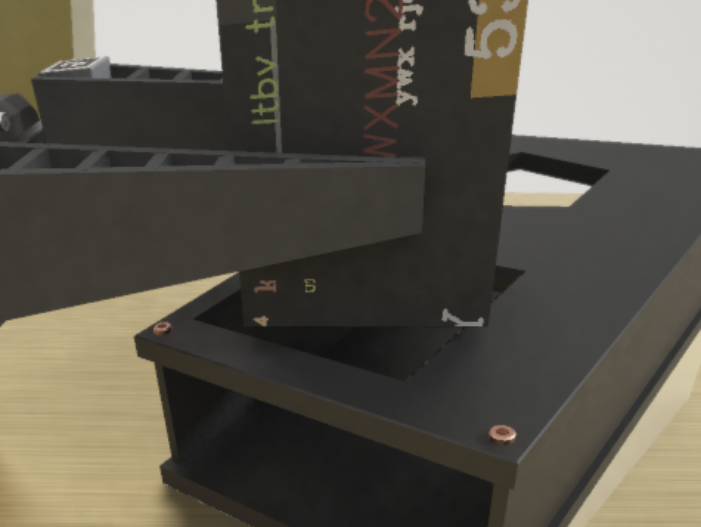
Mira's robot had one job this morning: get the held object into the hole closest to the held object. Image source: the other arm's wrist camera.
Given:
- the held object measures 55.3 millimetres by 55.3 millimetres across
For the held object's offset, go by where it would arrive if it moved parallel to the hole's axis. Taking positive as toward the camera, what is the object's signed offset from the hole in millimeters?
-4.2 mm

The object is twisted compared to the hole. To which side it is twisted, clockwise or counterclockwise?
Counterclockwise

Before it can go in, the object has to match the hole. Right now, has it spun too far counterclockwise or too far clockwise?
counterclockwise

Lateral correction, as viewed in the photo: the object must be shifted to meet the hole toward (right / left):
Left

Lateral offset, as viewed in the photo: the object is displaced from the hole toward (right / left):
Right

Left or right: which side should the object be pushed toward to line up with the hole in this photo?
left
